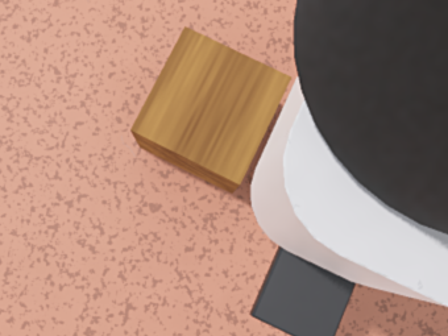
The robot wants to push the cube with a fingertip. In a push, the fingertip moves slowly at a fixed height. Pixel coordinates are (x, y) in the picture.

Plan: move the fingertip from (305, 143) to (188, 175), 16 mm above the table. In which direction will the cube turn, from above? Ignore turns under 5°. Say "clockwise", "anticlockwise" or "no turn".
clockwise
